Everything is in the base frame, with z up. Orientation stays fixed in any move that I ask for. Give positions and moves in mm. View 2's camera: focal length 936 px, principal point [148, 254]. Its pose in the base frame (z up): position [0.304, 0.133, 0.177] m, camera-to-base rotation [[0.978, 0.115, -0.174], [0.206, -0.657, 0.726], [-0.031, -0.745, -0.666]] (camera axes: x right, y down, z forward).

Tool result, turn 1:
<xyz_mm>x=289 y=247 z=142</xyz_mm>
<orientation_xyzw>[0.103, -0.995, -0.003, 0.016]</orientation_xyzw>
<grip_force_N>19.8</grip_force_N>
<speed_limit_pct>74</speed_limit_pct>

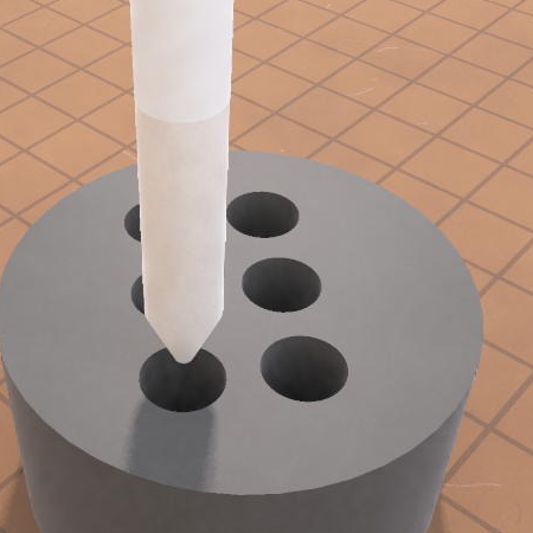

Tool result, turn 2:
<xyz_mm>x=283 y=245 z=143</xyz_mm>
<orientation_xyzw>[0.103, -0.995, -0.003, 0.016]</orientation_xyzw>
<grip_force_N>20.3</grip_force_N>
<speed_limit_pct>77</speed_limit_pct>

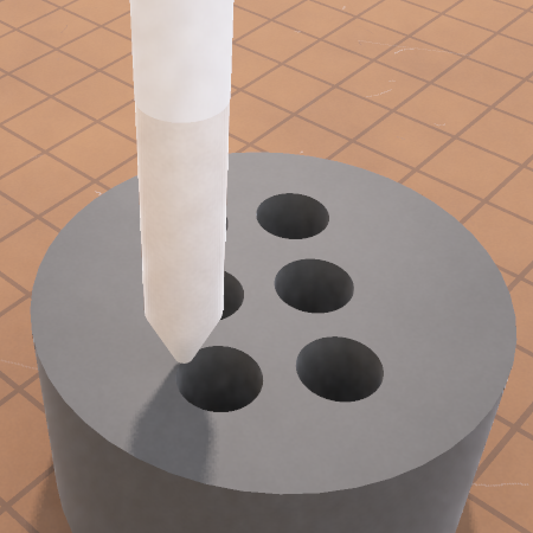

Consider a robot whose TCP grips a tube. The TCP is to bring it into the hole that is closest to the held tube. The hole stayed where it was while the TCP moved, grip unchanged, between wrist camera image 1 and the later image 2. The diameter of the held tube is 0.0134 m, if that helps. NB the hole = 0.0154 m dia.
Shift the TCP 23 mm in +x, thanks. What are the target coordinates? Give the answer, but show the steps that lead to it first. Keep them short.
Now at x=283 y=245 z=143
Move by x=23 y=0 z=0
x: 283 + 23 = 306
y: 245 + 0 = 245
z: 143 + 0 = 143
Answer: x=306 y=245 z=143
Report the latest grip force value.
20.3 N
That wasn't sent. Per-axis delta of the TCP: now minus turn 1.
x=-6 y=-2 z=1
